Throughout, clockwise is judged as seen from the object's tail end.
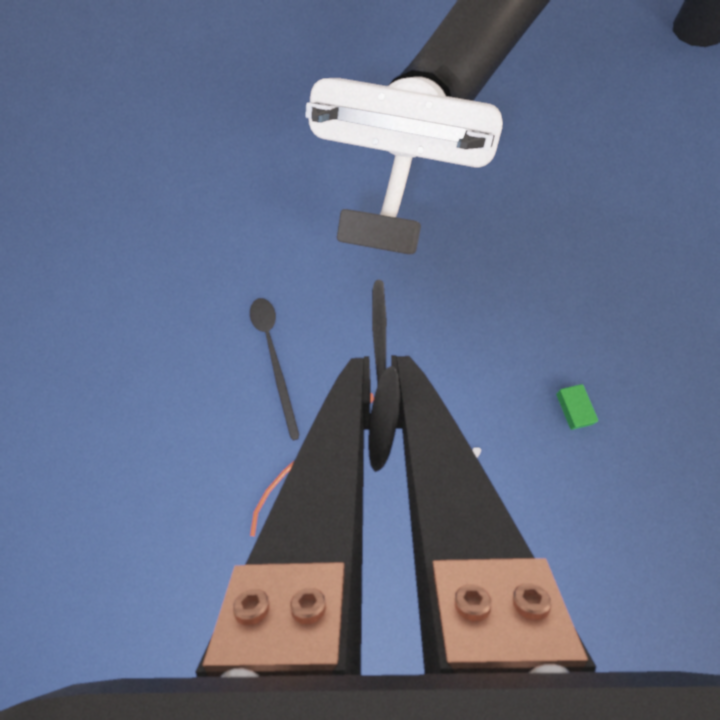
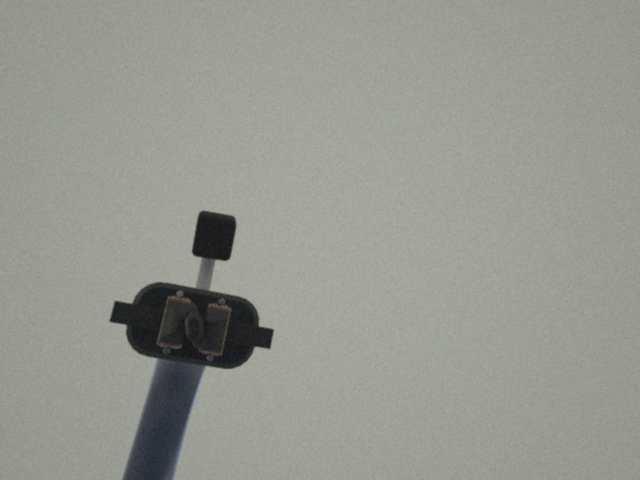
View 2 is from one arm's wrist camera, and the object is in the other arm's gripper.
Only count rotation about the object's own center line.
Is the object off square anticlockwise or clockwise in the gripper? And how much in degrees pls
Clockwise, 17°
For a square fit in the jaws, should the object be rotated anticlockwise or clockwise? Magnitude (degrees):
Anticlockwise, 17°
